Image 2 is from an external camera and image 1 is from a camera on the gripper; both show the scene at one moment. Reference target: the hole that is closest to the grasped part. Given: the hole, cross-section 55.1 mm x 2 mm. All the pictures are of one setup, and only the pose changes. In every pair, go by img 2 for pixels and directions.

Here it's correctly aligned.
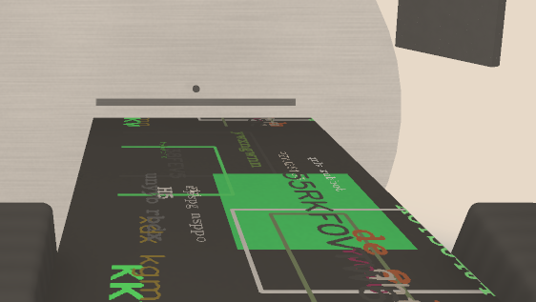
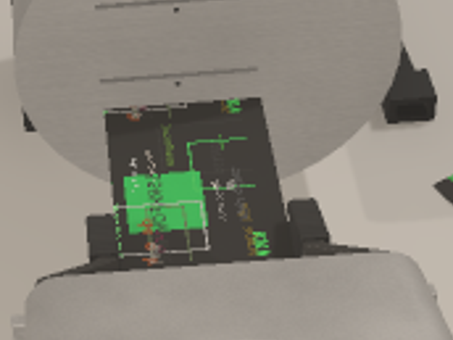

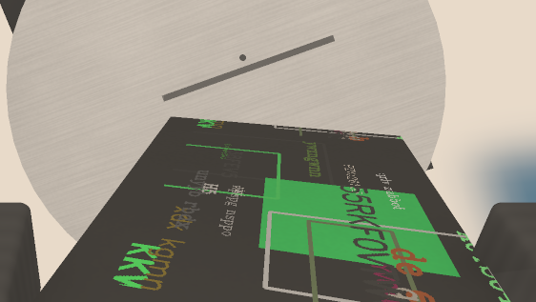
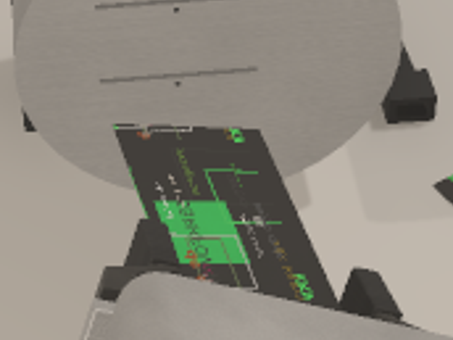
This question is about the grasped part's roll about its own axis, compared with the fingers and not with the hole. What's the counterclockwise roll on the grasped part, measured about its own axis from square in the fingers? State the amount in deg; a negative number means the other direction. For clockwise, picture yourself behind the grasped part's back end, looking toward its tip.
-0.2
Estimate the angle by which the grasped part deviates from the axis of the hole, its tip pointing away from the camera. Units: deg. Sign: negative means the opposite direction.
-6.6
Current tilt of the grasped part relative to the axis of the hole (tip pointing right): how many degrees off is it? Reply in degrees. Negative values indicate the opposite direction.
-10.6
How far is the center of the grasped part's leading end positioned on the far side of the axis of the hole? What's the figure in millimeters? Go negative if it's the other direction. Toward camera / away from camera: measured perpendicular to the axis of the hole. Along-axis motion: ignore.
-7.5
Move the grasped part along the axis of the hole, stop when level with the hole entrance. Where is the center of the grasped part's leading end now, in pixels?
[176, 59]
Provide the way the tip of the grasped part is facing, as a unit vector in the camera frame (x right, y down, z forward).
[-0.24, -0.66, 0.72]

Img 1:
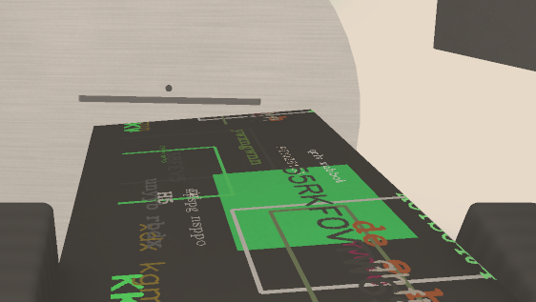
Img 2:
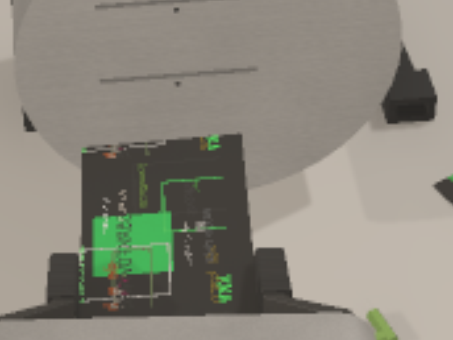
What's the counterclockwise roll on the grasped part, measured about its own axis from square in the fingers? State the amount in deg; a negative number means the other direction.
4.6
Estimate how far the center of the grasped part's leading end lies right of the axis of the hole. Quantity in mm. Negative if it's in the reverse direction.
-8.9
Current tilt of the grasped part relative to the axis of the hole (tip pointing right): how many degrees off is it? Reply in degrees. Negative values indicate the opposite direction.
3.9
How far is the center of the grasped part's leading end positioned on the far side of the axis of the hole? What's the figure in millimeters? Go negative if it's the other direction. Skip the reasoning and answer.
3.0
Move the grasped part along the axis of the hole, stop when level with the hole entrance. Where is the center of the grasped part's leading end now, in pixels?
[153, 85]
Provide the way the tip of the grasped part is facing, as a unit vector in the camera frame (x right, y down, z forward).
[0.03, -0.62, 0.78]

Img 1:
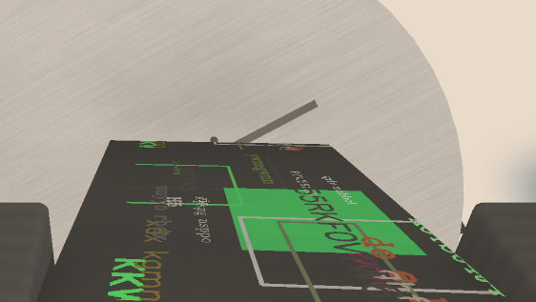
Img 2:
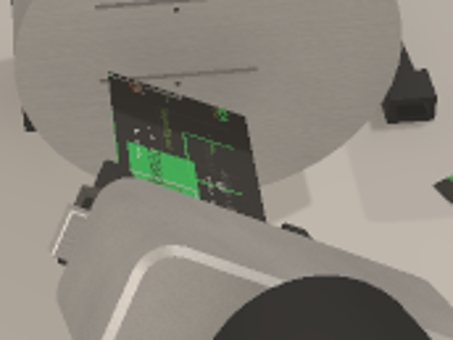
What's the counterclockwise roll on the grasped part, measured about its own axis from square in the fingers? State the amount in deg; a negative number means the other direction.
-0.2
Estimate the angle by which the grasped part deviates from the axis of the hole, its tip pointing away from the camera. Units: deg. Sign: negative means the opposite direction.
0.0
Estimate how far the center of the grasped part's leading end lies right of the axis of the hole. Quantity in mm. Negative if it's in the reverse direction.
-1.2
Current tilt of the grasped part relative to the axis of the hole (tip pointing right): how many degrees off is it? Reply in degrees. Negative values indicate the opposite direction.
0.0
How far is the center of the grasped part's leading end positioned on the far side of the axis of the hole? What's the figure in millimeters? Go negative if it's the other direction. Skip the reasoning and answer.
3.9
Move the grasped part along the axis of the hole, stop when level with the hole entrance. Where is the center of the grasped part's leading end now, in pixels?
[175, 84]
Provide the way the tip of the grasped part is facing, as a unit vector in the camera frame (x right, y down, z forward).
[-0.04, -0.61, 0.79]

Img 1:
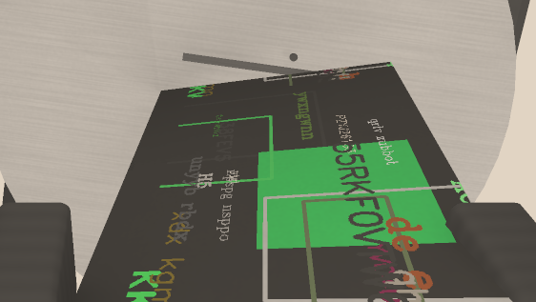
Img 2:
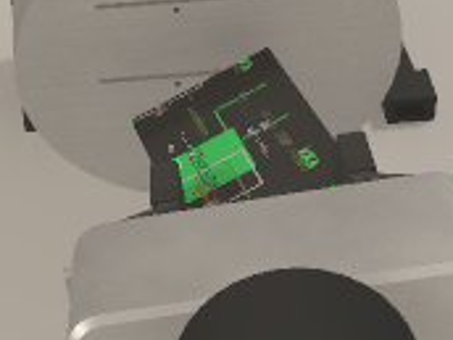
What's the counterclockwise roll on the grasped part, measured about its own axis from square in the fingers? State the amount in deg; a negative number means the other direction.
14.0
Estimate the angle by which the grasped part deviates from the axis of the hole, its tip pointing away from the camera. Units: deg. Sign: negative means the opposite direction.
11.6
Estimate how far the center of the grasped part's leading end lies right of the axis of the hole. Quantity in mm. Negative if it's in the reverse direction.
6.9
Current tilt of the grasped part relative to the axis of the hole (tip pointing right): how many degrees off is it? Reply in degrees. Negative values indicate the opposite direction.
-11.3
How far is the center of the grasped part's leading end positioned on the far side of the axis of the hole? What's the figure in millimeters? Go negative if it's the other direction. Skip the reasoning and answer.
-0.3
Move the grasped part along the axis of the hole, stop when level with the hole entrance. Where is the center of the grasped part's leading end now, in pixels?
[197, 71]
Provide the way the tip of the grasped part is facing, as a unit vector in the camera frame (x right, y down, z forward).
[-0.19, -0.40, 0.89]
